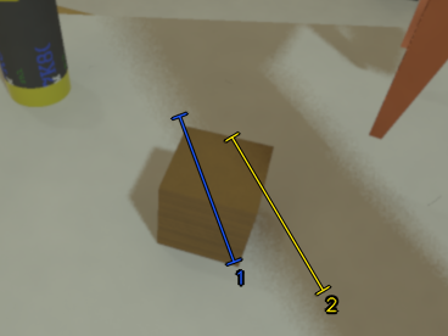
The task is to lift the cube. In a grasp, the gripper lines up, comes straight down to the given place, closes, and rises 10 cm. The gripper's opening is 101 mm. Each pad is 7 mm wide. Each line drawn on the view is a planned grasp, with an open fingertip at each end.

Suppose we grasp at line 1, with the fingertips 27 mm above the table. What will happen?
It's held firmly, and lifts cleanly.
